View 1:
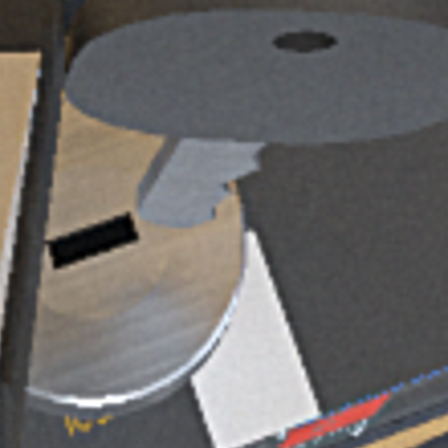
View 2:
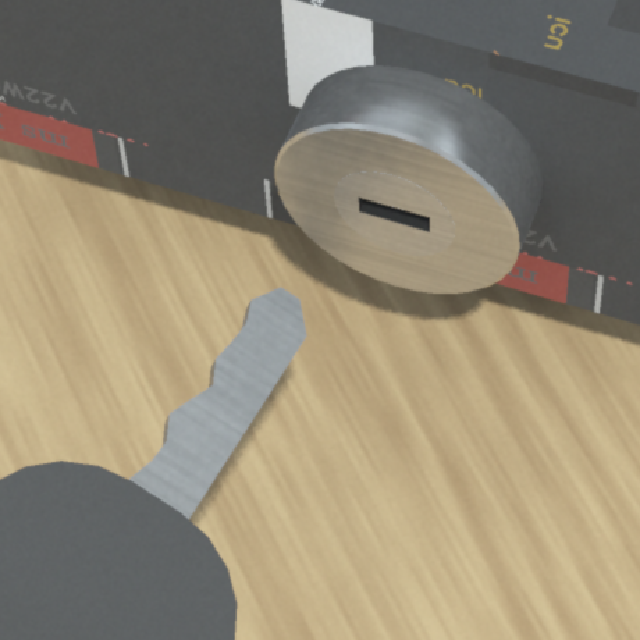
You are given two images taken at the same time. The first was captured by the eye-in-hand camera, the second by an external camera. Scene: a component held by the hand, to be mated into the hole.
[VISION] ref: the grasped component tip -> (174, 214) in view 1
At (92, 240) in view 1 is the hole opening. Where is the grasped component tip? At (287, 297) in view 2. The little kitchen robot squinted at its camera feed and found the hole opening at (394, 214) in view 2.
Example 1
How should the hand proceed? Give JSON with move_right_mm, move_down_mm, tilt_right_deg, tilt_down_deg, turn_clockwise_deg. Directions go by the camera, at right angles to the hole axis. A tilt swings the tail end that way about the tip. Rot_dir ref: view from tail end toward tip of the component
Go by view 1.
{"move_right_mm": -6.4, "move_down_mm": -1.0, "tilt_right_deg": -7, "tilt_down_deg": 2, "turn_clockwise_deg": -20}
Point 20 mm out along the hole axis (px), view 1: (97, 185)
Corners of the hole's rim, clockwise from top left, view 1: (45, 241), (130, 211), (140, 240), (54, 270)
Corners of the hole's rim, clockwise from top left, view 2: (358, 196), (430, 217), (430, 232), (359, 211)
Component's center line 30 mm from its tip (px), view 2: (130, 535)
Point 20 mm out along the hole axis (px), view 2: (324, 368)
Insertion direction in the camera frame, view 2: [0.35, -0.77, 0.53]
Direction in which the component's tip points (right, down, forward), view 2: [0.46, -0.73, 0.51]
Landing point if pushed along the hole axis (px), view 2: (342, 181)
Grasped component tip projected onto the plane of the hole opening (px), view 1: (166, 254)
